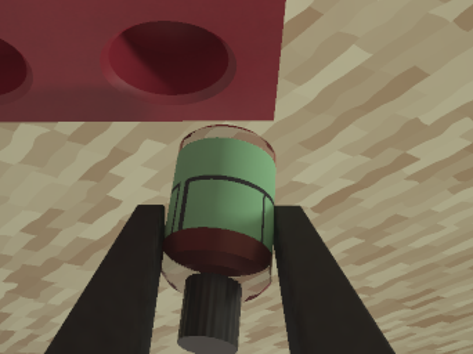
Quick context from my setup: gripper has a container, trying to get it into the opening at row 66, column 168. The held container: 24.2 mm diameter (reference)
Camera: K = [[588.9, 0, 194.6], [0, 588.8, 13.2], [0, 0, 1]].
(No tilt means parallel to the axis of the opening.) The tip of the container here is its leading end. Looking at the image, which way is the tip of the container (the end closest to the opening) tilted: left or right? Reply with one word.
right

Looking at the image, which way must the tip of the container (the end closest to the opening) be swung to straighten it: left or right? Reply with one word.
left

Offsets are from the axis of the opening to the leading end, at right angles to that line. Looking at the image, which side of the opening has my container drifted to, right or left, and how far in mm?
Right, 15.3 mm

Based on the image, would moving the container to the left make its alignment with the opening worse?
No

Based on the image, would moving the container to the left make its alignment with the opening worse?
No

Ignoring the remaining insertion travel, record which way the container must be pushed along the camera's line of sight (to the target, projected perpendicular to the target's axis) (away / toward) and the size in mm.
Toward, 15.4 mm

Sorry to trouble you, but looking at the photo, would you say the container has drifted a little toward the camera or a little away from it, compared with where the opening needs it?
away

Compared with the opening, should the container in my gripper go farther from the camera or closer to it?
It should go closer to the camera.

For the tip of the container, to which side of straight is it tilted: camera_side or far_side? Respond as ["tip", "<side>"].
["tip", "far_side"]

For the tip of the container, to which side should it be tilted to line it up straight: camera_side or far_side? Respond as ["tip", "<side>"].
["tip", "camera_side"]

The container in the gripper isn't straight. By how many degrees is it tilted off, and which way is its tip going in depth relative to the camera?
3°, tip away from the camera
